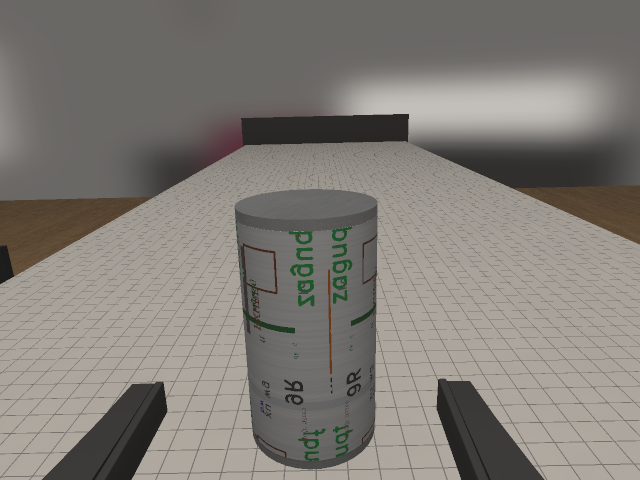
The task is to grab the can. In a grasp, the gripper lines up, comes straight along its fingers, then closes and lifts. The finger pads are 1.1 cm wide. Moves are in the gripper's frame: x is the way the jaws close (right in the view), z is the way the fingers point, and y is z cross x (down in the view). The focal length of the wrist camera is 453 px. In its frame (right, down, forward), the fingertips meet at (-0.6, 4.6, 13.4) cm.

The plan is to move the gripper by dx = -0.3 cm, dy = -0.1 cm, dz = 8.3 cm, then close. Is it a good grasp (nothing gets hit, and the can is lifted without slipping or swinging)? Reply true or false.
true
